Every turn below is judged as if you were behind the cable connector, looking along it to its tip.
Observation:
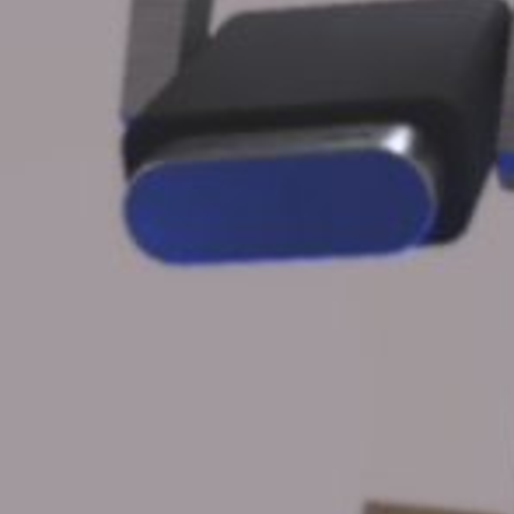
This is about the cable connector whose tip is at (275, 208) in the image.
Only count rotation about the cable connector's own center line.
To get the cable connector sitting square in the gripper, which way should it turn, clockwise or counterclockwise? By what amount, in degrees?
Counterclockwise, 9°

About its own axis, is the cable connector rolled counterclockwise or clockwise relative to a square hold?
Clockwise
